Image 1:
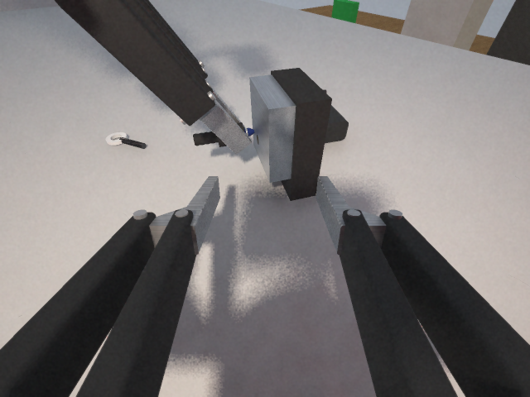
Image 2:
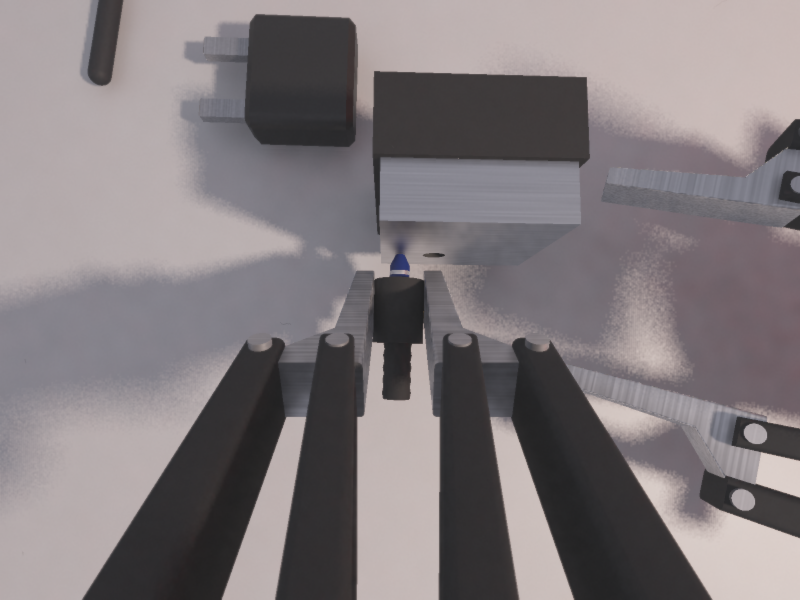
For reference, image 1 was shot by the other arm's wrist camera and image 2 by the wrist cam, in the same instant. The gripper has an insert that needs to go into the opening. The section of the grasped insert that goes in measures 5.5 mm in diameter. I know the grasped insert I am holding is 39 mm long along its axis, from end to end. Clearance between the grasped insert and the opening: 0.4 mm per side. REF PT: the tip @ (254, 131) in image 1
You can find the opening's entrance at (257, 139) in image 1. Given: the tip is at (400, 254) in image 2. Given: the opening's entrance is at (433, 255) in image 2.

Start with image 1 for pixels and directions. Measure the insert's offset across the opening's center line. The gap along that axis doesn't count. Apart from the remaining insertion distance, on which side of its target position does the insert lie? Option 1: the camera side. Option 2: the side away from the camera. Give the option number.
2
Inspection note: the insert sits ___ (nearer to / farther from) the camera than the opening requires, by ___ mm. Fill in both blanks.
Farther from, 7.6 mm
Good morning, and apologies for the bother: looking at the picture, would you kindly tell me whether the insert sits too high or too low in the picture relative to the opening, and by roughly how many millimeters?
Too high, by 5.7 mm
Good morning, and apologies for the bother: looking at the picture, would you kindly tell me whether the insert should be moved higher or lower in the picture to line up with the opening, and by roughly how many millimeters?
Lower, by 5.7 mm
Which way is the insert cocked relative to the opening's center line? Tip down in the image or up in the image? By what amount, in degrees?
Down, 1°
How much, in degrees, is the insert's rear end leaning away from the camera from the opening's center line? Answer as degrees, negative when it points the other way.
1
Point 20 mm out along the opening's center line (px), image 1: (227, 144)
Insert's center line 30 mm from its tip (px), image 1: (208, 137)
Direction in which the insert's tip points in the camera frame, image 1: [0.97, -0.18, 0.17]
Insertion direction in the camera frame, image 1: [0.96, -0.20, 0.18]
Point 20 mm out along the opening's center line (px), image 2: (433, 326)
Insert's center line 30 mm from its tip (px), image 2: (397, 363)
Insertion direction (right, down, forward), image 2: [0.01, -0.99, 0.11]
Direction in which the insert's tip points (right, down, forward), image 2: [0.03, -0.99, 0.11]
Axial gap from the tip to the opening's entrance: 0.2 mm
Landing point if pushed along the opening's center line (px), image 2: (400, 254)
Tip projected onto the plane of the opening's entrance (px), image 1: (254, 131)
